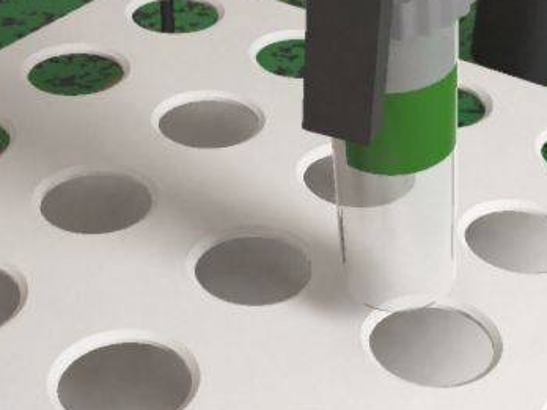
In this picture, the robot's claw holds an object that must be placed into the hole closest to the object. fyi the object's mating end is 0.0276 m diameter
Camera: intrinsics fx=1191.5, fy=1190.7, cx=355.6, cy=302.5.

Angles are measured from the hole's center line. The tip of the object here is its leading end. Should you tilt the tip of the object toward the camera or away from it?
toward
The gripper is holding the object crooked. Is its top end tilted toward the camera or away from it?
toward
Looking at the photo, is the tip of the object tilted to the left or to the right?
To the right.
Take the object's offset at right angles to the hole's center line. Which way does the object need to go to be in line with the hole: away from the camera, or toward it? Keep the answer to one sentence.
It needs to go toward the camera.
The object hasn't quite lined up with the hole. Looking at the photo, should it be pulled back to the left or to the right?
It should be pulled back to the right.
